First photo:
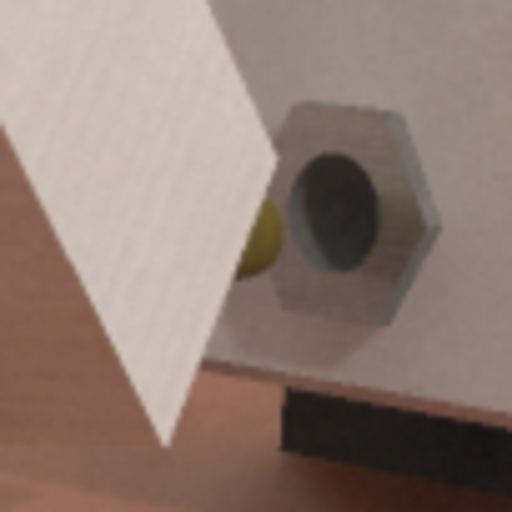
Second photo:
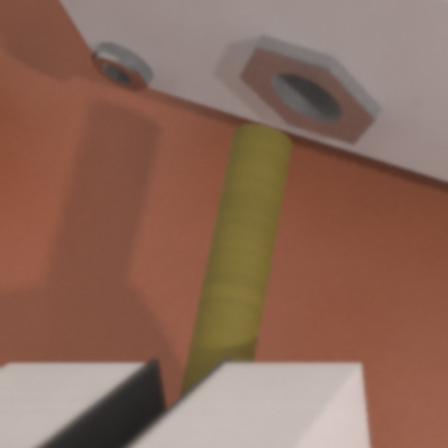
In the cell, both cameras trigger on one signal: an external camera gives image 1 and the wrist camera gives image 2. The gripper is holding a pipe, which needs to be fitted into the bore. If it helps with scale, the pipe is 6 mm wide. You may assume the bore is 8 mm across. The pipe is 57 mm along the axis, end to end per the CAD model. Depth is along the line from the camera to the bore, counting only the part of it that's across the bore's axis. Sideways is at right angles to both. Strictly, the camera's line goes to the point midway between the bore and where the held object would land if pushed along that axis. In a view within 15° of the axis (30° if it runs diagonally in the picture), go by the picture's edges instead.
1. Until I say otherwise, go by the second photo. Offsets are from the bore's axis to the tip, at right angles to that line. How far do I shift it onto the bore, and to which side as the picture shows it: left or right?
1.8 mm to the right

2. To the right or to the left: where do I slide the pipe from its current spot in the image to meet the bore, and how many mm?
To the right, 1.8 mm

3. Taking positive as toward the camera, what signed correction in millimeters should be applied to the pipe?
+2.3 mm

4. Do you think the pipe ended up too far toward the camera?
No

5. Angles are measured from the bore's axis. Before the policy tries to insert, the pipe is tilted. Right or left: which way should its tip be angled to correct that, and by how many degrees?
Right, 15 degrees
